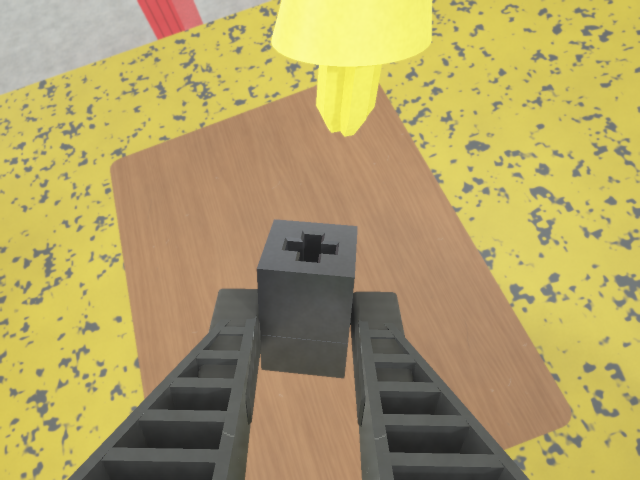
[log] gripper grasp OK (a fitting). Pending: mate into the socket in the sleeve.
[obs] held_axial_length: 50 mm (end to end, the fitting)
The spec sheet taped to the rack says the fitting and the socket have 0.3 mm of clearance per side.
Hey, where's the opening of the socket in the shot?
(310, 245)
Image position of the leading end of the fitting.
(342, 127)
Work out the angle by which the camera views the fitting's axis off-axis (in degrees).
57
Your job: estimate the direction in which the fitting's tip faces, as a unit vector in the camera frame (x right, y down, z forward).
[-0.06, 0.67, 0.74]
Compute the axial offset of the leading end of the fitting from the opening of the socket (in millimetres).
22
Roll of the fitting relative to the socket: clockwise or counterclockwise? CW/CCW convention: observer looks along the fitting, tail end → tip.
counterclockwise
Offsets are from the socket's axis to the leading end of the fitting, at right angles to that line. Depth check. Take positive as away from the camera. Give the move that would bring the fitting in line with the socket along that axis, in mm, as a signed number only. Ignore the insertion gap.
-3
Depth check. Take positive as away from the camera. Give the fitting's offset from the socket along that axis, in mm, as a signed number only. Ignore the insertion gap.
+3
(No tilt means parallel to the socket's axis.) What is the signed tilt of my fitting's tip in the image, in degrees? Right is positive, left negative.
-2°
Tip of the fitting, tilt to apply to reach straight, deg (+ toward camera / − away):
14°
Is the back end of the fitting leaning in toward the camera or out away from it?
toward
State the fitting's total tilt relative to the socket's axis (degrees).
14
